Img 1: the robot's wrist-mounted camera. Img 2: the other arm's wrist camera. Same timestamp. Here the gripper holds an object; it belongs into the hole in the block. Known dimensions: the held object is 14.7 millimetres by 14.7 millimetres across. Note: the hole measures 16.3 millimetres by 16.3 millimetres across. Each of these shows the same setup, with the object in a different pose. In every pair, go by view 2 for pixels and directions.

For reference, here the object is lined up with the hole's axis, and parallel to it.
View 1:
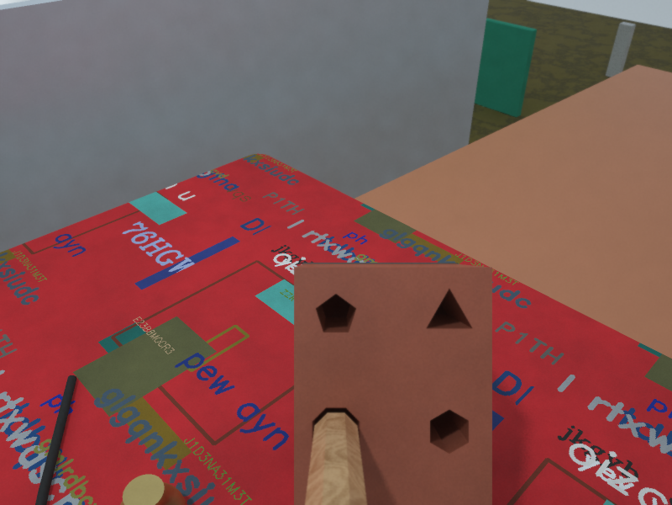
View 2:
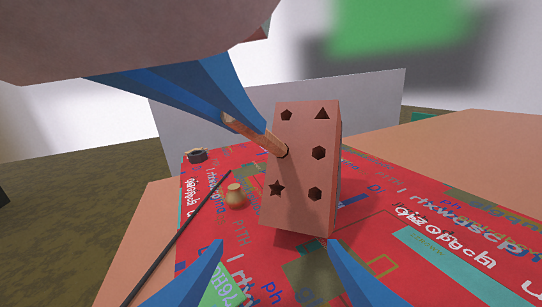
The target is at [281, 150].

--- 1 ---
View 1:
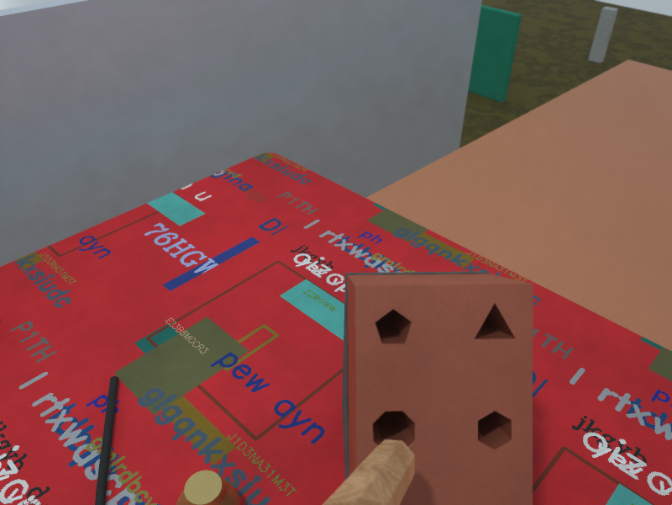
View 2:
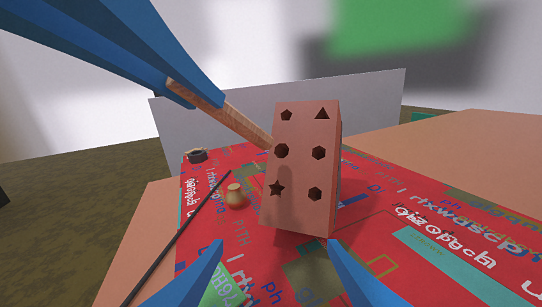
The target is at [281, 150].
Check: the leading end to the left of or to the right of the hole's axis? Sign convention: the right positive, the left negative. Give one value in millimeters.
-3.9

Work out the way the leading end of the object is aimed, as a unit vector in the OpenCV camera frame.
[0.56, 0.40, 0.72]

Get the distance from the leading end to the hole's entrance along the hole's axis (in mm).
28.3

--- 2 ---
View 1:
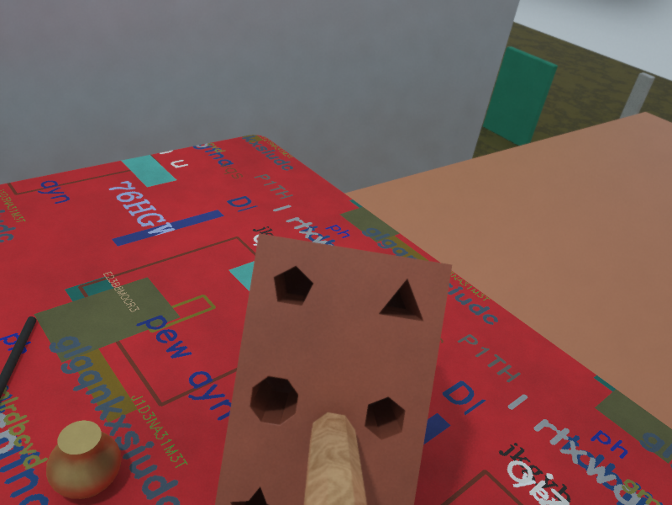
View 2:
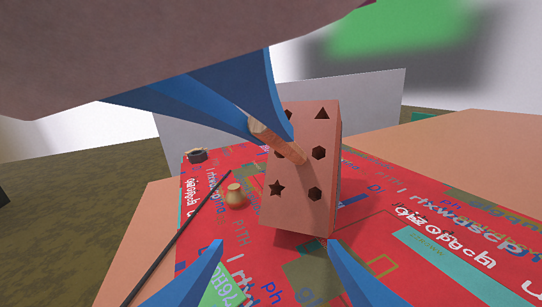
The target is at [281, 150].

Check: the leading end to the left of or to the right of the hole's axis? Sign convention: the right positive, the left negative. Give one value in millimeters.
+20.8

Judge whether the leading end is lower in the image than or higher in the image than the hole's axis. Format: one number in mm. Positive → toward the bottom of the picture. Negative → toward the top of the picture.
+10.3

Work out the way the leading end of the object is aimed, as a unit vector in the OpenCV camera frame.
[0.35, 0.24, 0.91]

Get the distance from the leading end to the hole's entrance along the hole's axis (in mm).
4.3

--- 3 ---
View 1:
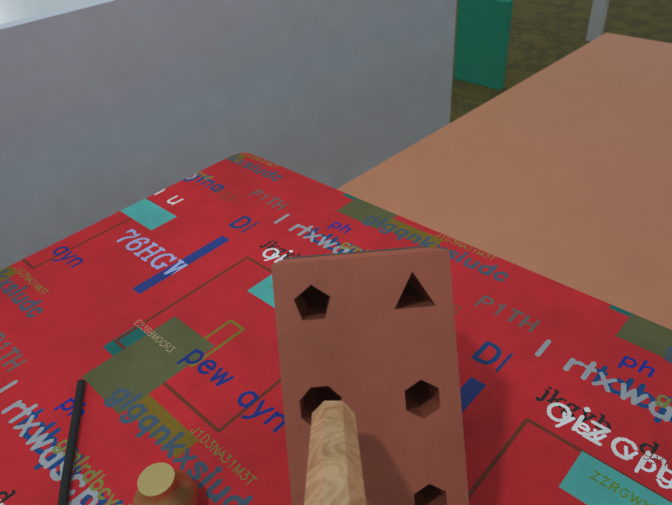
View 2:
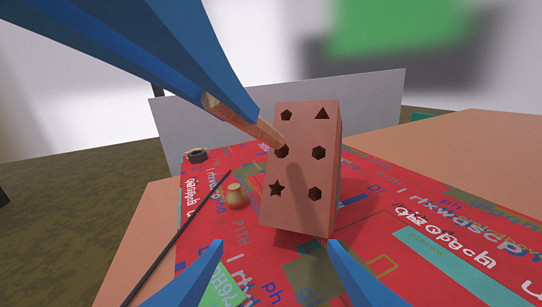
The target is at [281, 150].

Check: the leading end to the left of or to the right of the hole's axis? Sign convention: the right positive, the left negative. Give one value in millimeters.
+5.3

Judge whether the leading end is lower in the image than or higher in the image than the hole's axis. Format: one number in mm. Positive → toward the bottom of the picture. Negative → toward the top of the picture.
-1.9

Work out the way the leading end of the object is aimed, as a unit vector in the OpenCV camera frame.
[0.35, 0.20, 0.91]

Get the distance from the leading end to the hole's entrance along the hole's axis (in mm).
26.1

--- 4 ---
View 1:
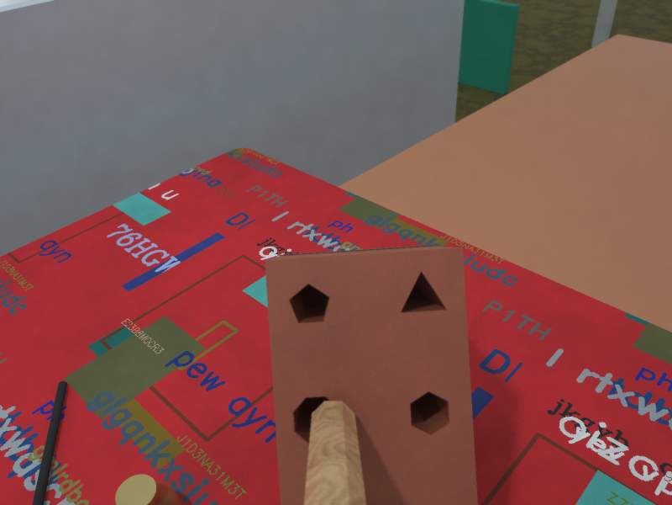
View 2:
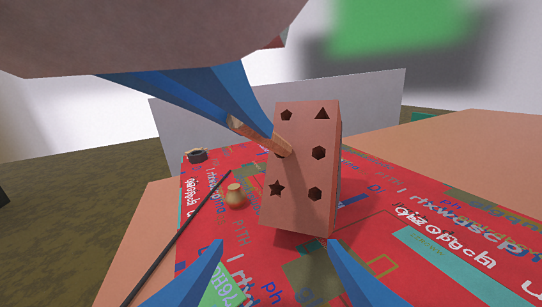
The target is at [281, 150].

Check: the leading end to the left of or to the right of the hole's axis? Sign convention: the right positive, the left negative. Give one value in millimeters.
+5.7

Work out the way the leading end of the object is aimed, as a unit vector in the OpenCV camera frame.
[0.35, 0.19, 0.92]

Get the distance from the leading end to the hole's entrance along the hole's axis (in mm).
3.4
